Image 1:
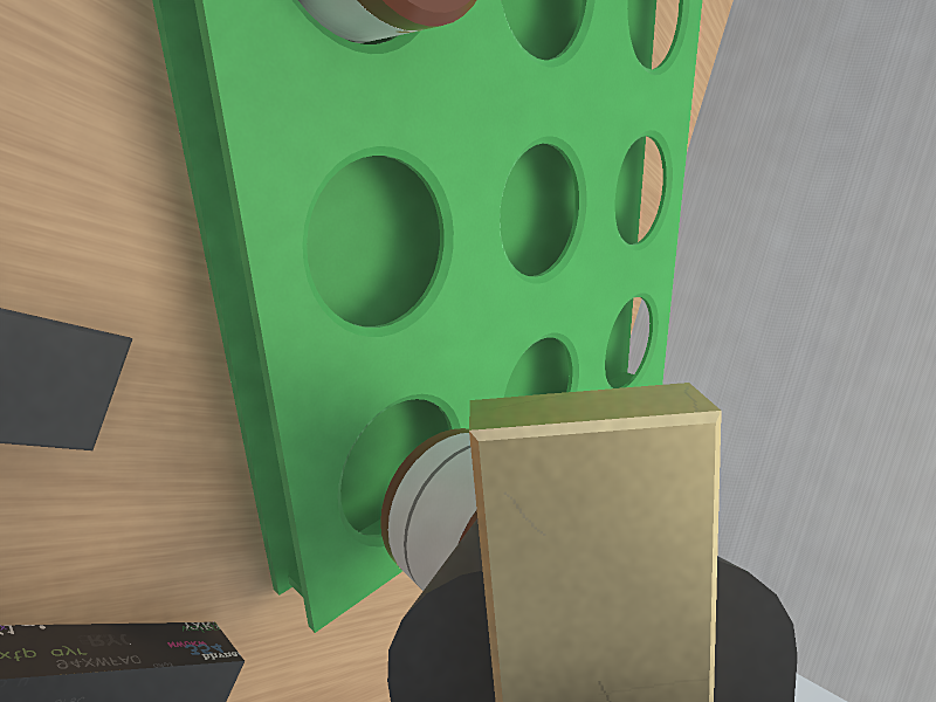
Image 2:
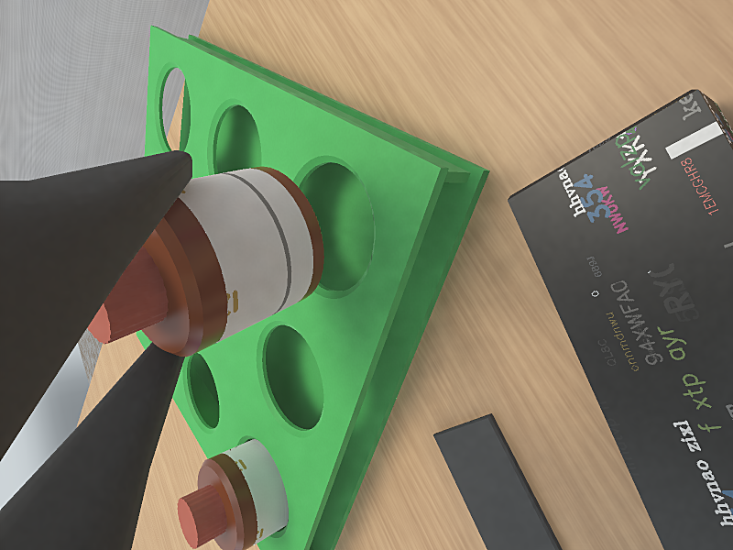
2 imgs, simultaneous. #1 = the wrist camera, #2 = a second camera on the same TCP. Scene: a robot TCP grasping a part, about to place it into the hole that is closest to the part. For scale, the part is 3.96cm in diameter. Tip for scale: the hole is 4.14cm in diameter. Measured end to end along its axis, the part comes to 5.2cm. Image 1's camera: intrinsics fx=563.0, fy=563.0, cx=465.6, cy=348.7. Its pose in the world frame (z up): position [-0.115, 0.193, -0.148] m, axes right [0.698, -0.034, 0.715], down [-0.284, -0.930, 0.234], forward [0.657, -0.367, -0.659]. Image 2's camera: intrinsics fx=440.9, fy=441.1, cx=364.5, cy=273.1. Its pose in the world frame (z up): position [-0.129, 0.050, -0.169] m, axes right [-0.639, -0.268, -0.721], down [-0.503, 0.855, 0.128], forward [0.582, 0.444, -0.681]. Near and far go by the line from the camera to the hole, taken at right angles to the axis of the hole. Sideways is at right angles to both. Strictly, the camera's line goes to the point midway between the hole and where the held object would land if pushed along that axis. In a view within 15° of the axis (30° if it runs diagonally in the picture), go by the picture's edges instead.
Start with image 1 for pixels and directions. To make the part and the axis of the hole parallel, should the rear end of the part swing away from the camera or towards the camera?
away
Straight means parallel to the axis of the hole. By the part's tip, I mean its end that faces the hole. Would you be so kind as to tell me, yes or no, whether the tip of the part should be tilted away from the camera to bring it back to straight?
No
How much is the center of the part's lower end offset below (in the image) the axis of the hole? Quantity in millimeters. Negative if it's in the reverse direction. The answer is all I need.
1.3
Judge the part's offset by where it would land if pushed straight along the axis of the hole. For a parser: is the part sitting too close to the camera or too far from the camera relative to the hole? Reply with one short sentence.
It is too close to the camera.
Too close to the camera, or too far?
Too close.
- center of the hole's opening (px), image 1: (406, 470)
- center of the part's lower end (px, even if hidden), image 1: (445, 500)
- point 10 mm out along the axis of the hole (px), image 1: (429, 484)
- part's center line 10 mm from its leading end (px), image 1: (468, 515)
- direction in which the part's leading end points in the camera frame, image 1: [-0.57, -0.16, 0.80]
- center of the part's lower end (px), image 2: (279, 235)
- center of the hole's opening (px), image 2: (324, 228)
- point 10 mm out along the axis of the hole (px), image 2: (299, 230)
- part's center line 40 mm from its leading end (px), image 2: (142, 281)
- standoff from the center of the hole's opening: 18.2 mm
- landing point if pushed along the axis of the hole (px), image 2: (328, 231)
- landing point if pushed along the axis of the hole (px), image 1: (401, 473)
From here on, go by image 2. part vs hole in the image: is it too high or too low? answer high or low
low
